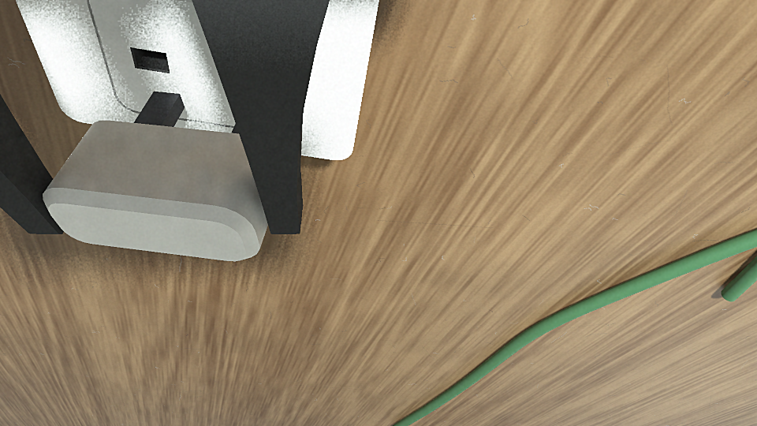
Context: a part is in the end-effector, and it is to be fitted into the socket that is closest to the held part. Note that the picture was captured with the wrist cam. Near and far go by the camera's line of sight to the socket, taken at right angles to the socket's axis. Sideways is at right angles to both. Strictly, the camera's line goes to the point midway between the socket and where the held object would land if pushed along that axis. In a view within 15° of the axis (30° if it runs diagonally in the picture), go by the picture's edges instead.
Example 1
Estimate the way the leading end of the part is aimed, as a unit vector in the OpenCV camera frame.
[0.14, -0.78, 0.61]
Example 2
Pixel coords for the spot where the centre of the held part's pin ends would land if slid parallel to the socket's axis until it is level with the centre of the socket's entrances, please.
(223, 80)
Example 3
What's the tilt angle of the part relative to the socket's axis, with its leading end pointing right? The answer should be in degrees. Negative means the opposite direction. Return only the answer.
5
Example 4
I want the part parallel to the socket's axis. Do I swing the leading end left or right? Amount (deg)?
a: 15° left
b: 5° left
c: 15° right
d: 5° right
b
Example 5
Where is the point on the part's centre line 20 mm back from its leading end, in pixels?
(183, 164)
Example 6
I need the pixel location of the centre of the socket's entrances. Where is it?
(198, 68)
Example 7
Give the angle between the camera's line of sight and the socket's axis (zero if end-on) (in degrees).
42
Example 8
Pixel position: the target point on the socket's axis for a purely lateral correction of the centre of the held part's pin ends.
(189, 89)
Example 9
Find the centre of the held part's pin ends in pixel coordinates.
(215, 102)
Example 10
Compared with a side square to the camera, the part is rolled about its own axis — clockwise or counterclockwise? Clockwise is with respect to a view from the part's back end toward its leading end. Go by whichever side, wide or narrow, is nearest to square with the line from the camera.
counterclockwise
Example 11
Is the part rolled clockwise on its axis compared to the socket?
no
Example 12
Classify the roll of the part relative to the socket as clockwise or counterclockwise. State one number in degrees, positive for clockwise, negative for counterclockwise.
-9
